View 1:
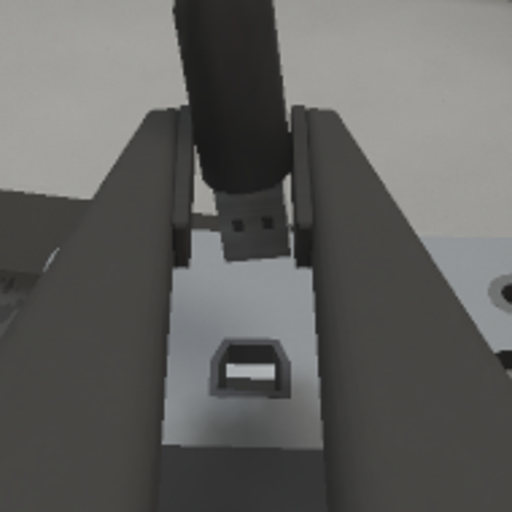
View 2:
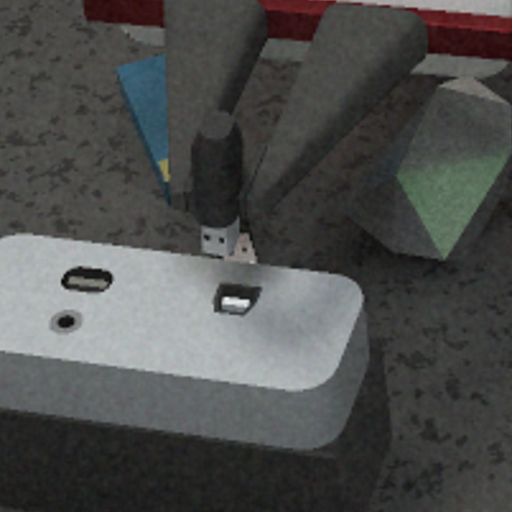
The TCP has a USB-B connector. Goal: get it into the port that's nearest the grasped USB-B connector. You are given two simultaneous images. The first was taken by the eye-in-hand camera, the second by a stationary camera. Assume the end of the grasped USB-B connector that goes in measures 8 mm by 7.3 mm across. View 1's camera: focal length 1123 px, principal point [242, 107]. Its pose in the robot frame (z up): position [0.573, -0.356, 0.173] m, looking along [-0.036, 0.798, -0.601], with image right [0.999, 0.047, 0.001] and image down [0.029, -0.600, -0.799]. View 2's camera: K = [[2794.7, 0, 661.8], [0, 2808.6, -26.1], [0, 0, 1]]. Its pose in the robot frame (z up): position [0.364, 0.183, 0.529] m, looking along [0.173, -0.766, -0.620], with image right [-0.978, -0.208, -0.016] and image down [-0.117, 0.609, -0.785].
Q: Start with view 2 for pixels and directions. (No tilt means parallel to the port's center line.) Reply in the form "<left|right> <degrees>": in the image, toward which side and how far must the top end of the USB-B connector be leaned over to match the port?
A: left 5
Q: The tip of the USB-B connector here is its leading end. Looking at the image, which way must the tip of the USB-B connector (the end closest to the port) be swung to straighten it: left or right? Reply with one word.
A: right
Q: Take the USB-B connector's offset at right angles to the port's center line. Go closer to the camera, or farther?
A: Farther.
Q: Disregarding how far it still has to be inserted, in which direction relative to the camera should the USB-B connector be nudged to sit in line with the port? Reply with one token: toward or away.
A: away
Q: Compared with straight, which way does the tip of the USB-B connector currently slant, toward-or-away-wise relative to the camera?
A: Away from the camera
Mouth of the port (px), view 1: [250, 367]
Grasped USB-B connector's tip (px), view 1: [258, 241]
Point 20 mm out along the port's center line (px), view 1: [251, 258]
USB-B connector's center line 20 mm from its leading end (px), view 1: [238, 105]
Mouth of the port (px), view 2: [235, 299]
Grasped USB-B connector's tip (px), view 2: [219, 243]
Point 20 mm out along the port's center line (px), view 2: [225, 238]
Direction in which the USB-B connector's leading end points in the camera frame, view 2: [-0.09, 0.73, 0.68]
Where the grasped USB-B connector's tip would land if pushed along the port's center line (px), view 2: [228, 306]
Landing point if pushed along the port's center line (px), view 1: [256, 353]
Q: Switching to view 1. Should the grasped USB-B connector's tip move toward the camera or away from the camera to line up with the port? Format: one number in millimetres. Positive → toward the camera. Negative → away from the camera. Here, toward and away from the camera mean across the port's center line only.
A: 2.5
